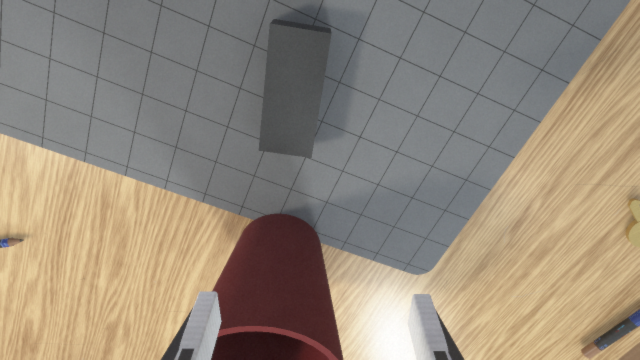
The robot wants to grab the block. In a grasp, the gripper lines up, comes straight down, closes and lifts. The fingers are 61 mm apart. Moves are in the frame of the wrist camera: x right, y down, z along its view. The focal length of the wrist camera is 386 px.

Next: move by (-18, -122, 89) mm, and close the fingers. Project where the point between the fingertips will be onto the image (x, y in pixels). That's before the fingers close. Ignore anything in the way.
(283, 34)

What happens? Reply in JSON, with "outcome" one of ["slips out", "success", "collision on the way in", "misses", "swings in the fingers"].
{"outcome": "success"}

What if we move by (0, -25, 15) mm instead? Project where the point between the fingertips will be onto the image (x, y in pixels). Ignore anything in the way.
(315, 224)

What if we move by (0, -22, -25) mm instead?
(313, 255)
